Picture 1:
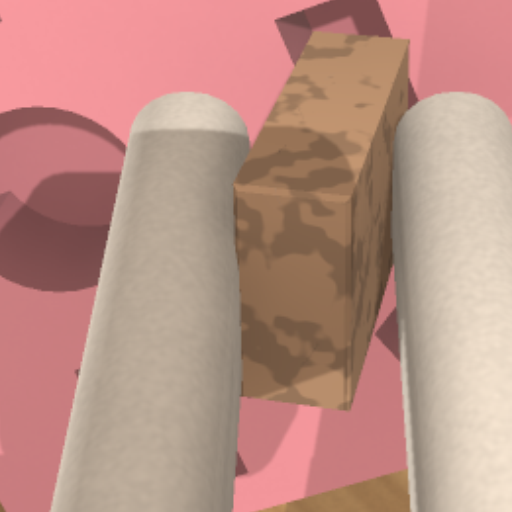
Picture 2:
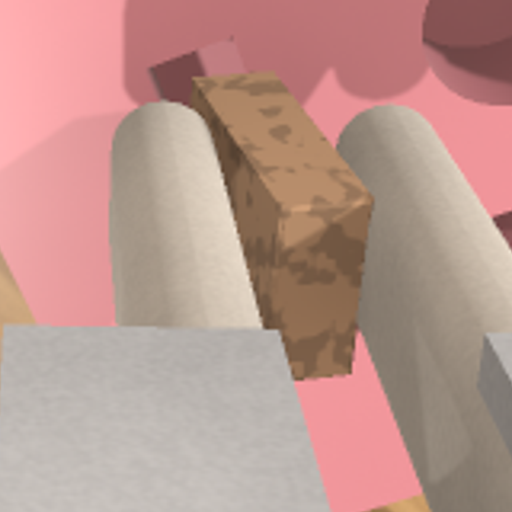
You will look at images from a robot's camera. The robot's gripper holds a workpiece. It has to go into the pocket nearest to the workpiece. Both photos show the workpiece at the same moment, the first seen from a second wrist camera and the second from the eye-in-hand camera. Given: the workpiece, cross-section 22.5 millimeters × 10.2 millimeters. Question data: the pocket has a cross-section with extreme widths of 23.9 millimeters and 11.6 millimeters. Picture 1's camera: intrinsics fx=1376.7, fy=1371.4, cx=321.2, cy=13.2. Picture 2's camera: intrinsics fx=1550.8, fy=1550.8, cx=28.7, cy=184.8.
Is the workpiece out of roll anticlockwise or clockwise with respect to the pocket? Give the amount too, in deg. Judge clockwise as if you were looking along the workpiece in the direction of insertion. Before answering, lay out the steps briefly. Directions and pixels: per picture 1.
Across its leading end, its midline runs from (318, 123) to (403, 131)
Matched to the pocket, that would run from (322, 138) to (400, 117)
So it's rolled about 22° clockwise
=> clockwise, 22 degrees
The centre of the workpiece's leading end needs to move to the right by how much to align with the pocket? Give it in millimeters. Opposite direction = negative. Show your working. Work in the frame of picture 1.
Leading end at (361, 127), pocket at (361, 95)
Gap along the axis ≈ 7.4 mm
Pushed straight in, it lands at (363, 100)
Its miss has a component of 2.6 px to the right
Scale that way ≈ 8.83 px/mm
Offset = 2.6 / 8.83 = 0.3 mm
=> -0.3
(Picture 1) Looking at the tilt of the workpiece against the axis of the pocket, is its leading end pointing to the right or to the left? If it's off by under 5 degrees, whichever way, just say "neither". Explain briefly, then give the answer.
Leading end at (361, 127)
30 mm back along its center line: (299, 284)
If it were straight, that would be at (346, 271)
The difference has a component of 45.8 px to the left
At about 11.31 px/mm, that's 45.8 / 11.31 = 4.0 mm
Its rear end leans asin(4.0 / 30) = 8° that way, so its leading end points to the right
=> right
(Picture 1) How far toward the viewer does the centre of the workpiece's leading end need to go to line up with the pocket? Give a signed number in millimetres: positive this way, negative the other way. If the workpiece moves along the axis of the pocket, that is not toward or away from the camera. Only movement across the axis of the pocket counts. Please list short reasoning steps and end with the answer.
Picture 1: leading end at (361, 127), pocket at (361, 95)
Picture 2: leading end at (225, 154), pocket at (217, 128)
Let g be the gap along the axis, d the offset away from picture 1's camera, and s the offset to the right in picture 1
s ≈ 0.3 mm
In picture 1 it looks 3.5 mm out along the axis: 0.4 g + 0.92 d = 3.5
In picture 2 it looks 3.4 mm out along the axis: 0.53 g - 0.78 d - 0.34 s = 3.4
Solving: g = 7.4 mm, d = 0.6 mm
=> 0.6
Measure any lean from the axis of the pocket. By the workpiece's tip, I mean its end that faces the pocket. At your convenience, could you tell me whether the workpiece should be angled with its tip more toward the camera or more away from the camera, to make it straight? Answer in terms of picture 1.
Away
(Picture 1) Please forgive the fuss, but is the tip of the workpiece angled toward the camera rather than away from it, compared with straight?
Yes
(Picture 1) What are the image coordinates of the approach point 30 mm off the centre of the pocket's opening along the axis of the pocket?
(348, 224)
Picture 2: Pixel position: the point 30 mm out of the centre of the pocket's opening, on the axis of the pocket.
(259, 262)
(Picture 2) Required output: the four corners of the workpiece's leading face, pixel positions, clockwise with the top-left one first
(194, 78), (268, 73), (254, 225), (184, 232)
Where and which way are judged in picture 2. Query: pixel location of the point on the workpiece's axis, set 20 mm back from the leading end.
(278, 235)
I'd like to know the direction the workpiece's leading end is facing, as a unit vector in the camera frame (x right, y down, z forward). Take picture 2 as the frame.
[-0.19, -0.48, 0.86]
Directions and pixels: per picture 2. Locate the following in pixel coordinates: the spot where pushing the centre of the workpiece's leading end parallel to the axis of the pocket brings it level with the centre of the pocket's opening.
(216, 124)
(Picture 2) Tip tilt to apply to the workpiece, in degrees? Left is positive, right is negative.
-9°
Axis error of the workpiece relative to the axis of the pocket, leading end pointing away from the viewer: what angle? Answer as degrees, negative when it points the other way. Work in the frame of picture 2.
1
